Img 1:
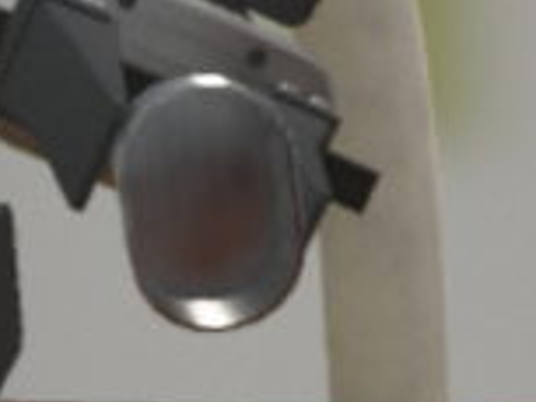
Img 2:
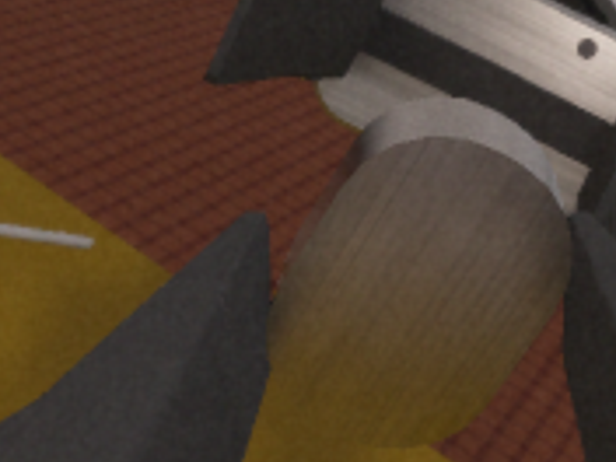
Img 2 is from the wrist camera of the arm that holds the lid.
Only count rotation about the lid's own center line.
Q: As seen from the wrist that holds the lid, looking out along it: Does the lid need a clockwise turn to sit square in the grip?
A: No
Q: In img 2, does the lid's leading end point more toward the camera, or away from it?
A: Away
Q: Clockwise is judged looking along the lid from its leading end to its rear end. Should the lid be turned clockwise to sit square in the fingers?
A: Yes
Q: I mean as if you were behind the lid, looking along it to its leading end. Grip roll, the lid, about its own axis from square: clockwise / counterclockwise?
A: Clockwise
